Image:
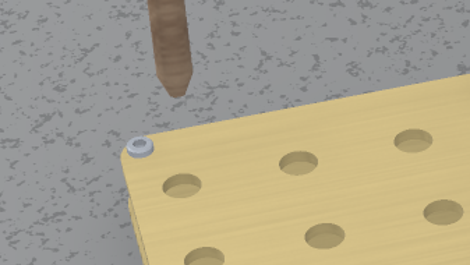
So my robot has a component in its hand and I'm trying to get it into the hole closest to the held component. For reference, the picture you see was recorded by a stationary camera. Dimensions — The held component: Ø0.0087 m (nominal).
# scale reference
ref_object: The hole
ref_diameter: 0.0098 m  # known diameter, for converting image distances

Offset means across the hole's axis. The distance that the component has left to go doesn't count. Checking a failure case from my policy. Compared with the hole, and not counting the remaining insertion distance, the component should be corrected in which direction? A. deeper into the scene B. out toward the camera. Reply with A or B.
A
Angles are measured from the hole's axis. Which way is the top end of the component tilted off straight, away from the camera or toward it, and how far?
Away from the camera, 21 degrees
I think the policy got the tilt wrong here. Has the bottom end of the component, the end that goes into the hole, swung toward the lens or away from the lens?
toward
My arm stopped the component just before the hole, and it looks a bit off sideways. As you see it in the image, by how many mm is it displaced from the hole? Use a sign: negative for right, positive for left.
-2.0 mm
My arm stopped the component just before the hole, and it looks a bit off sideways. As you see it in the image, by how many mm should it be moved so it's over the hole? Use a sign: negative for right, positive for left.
+2.0 mm
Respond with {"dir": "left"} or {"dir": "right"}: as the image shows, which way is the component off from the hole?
{"dir": "right"}
